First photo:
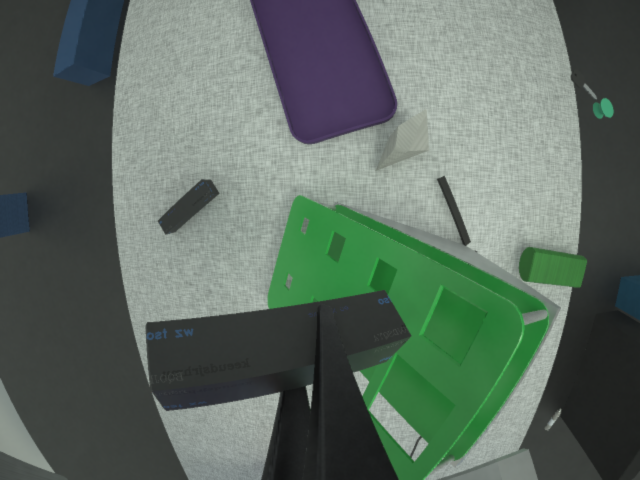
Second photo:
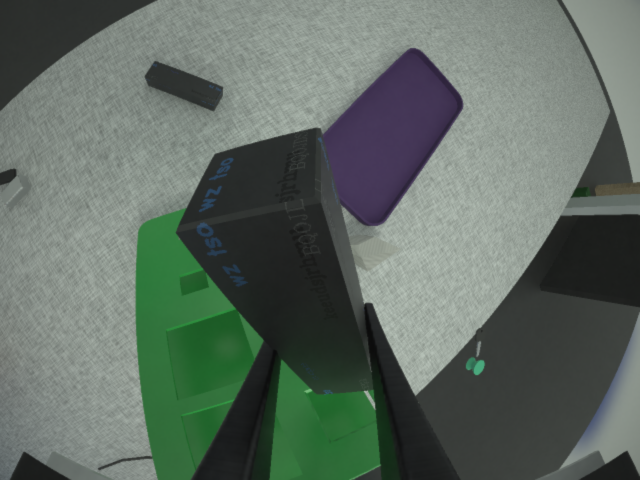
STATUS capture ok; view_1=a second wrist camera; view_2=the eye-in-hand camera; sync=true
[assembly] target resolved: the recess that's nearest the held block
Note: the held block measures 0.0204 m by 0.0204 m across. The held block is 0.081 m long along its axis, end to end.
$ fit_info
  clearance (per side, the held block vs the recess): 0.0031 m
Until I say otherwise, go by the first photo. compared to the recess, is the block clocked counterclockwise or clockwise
clockwise
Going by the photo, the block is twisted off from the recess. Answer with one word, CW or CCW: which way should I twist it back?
CCW
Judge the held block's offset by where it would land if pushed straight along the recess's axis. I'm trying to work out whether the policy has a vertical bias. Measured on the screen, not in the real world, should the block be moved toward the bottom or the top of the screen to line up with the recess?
Bottom
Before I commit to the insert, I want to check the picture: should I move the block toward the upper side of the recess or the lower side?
Move it toward the lower side in the picture.
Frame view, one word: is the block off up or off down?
up
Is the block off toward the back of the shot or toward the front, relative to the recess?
Toward the back
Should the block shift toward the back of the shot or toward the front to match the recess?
Toward the front
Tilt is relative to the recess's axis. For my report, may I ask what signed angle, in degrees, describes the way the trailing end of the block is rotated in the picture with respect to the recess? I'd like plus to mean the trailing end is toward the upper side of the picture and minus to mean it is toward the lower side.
-9°
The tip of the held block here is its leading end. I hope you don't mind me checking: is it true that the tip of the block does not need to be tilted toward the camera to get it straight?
Yes
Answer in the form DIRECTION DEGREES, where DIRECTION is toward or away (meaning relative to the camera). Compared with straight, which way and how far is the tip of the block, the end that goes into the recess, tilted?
toward 9
